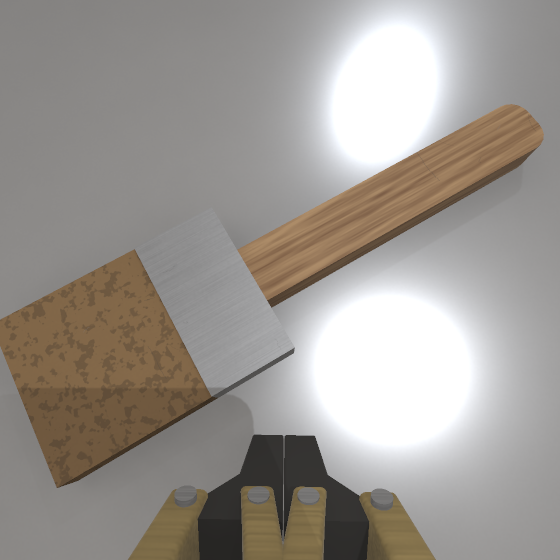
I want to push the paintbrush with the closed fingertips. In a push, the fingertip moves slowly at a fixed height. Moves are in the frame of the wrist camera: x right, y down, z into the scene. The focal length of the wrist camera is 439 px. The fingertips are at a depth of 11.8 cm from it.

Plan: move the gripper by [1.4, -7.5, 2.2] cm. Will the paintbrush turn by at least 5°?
Yes.

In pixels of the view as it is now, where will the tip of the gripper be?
[327, 199]

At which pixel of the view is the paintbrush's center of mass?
[247, 283]

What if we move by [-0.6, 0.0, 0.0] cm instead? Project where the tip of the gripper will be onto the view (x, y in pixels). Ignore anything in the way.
[262, 463]
